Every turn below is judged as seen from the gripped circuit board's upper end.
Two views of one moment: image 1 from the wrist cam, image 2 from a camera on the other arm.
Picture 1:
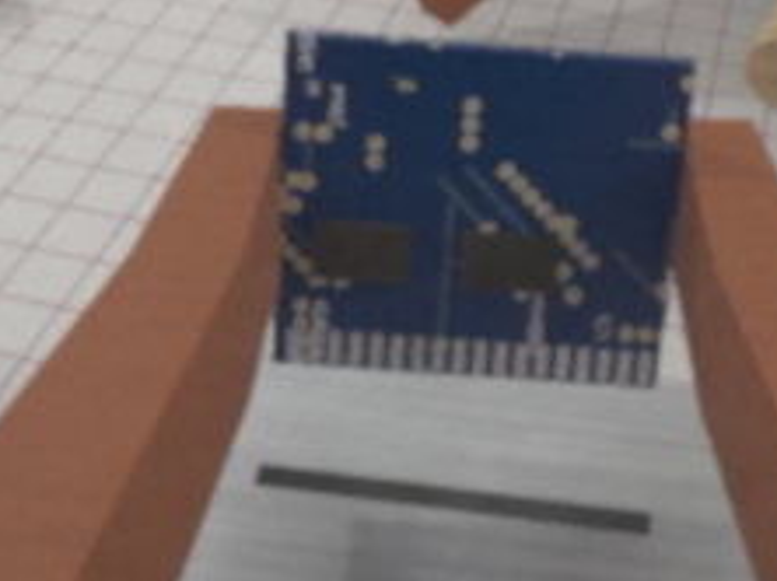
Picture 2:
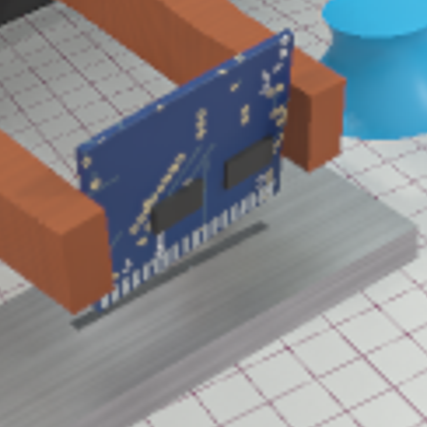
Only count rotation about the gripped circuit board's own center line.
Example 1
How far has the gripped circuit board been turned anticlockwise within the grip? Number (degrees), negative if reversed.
1
